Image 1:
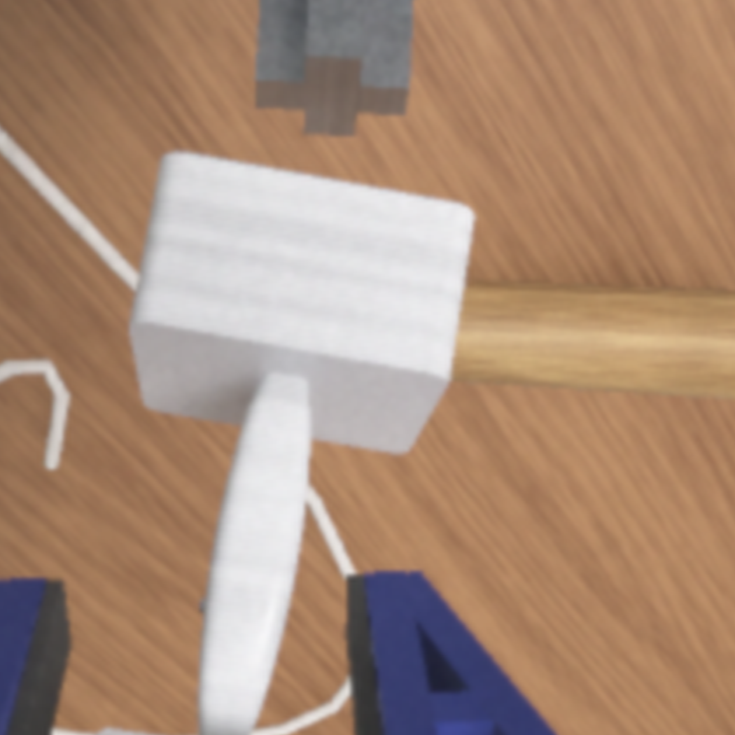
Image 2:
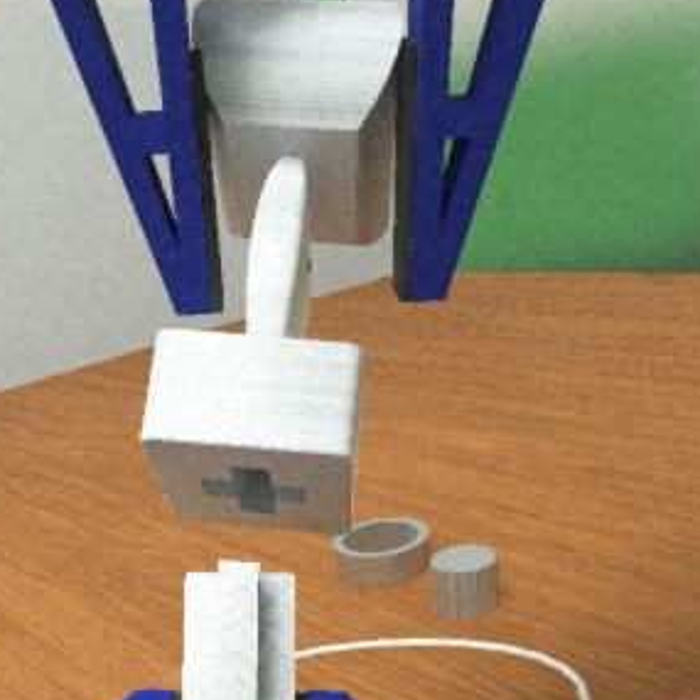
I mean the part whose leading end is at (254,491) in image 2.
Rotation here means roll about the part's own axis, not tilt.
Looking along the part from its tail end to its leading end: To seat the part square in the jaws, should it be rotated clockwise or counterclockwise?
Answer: Counterclockwise

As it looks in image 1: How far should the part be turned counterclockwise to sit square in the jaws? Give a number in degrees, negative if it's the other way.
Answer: 3

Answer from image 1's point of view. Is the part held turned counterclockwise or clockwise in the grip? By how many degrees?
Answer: Clockwise, 3°

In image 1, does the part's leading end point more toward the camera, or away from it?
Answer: Away
